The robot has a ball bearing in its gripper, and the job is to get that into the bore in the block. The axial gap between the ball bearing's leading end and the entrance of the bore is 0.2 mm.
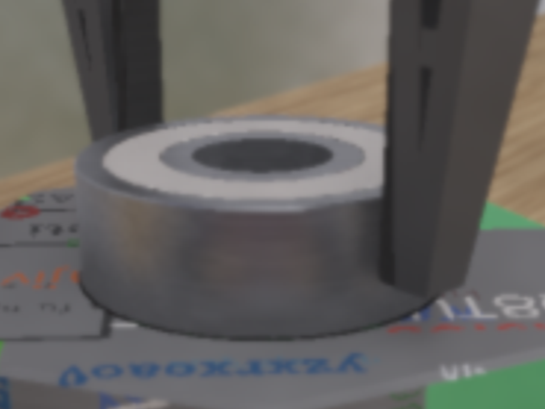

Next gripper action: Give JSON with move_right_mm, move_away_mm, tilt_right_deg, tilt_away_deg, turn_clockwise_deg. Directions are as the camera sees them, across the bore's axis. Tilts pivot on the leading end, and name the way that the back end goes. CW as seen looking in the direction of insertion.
{"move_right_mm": 0.0, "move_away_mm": 0.0, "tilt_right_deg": 0, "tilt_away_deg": 0, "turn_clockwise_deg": 0}
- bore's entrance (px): (263, 269)
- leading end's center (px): (262, 268)
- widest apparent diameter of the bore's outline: 370 px
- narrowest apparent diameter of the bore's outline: 125 px
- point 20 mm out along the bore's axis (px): (262, 104)
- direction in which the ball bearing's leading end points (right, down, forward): [0.01, 0.91, 0.40]
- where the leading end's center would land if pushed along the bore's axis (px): (262, 269)
